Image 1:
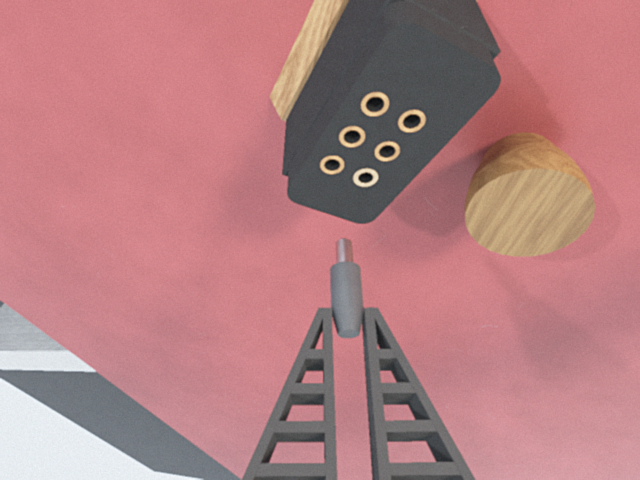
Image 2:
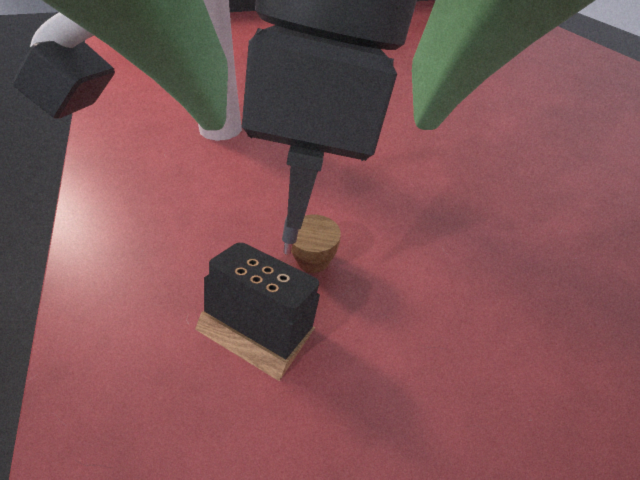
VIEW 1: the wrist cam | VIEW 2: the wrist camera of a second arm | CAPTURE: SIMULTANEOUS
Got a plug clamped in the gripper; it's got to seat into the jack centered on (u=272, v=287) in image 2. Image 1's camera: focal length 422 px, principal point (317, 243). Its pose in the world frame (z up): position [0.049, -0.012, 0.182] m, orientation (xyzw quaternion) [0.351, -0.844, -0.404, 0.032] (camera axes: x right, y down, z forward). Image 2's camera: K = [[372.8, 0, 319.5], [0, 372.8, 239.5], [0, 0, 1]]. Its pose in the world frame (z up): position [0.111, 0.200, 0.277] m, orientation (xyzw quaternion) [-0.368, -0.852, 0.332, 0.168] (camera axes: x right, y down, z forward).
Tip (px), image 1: (343, 241)
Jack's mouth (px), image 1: (332, 165)
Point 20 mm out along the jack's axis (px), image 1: (333, 206)
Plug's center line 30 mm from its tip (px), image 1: (348, 325)
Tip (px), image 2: (286, 253)
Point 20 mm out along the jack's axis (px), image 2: (275, 265)
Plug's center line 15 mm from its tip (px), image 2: (290, 234)
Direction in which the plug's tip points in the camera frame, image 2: [-0.19, 0.82, 0.53]
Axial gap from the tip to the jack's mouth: 29.8 mm
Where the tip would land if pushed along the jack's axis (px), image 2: (281, 286)
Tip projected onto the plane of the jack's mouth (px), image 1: (340, 177)
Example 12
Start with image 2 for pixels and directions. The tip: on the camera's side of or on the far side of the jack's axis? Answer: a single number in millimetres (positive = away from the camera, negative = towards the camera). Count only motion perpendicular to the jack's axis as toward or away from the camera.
3.1
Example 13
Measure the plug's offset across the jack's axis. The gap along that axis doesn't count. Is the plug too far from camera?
Yes
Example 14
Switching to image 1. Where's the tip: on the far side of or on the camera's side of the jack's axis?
Far side
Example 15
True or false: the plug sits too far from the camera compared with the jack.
True
